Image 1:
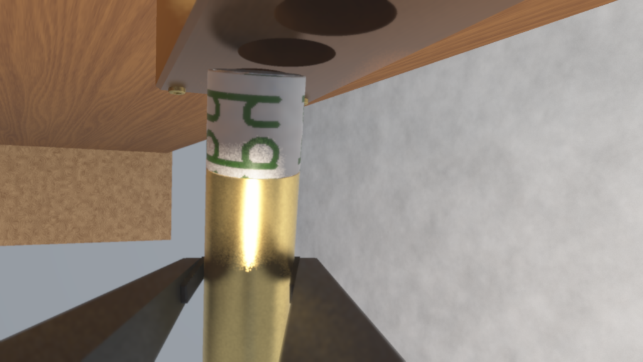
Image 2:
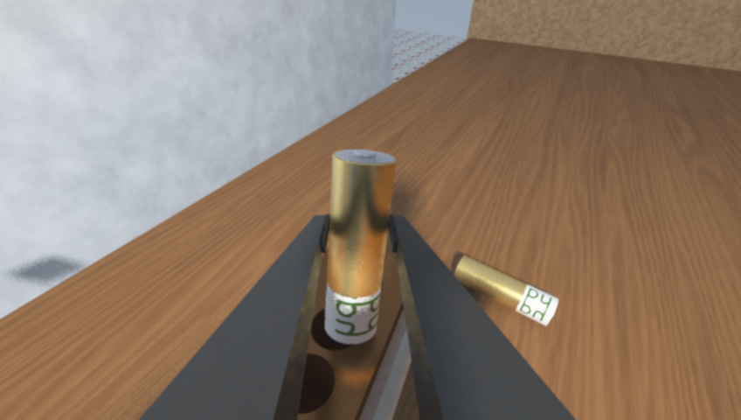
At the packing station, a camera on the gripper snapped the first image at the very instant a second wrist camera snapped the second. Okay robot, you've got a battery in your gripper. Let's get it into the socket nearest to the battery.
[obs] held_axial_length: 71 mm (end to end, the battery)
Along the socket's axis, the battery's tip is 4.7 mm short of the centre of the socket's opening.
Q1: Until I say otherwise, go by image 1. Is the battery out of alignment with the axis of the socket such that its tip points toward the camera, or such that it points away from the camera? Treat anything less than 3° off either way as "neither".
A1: toward

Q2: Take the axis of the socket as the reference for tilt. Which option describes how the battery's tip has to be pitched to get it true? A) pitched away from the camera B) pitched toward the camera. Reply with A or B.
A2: A

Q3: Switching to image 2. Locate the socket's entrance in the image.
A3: (336, 326)

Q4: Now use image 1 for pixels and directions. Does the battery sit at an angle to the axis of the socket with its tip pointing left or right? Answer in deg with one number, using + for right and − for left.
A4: 2

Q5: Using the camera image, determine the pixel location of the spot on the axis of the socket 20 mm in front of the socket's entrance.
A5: (286, 143)

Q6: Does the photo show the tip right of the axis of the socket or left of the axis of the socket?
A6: left

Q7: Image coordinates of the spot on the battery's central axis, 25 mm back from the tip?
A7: (252, 183)

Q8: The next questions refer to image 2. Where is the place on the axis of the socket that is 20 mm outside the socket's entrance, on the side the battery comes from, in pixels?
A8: (334, 296)

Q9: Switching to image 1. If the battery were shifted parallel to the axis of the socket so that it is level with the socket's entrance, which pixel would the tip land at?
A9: (257, 50)

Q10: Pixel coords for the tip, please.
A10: (257, 71)

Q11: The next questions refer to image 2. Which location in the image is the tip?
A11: (350, 325)

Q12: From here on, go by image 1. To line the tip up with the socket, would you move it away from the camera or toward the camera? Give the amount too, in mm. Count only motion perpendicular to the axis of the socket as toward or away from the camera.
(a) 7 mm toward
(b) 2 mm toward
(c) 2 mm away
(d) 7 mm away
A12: c

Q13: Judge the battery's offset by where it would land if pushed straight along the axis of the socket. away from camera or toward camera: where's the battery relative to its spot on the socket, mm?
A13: toward camera, 2 mm

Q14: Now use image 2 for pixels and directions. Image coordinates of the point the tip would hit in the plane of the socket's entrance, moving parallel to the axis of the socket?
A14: (350, 332)

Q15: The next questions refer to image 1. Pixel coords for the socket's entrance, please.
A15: (287, 53)
